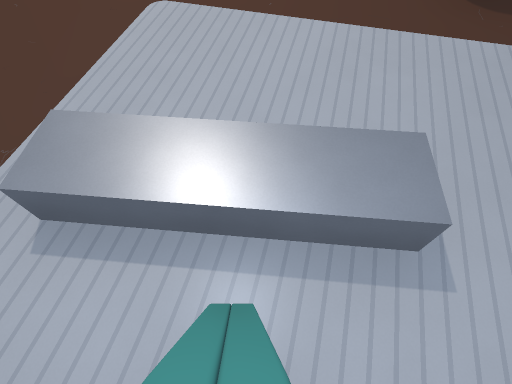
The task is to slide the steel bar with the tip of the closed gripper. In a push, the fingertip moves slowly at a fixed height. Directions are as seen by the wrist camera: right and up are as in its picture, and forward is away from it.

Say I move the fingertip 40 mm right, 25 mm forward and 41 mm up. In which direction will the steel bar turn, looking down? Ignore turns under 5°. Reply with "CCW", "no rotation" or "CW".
CCW

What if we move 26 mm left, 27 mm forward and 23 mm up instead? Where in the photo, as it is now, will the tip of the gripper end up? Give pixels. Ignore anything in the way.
[176, 230]
